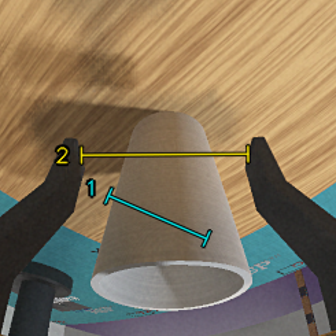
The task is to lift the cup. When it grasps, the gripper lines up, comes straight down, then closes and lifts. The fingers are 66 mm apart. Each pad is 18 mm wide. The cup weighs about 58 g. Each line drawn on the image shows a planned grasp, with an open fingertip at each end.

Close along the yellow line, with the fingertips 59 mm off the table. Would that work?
No
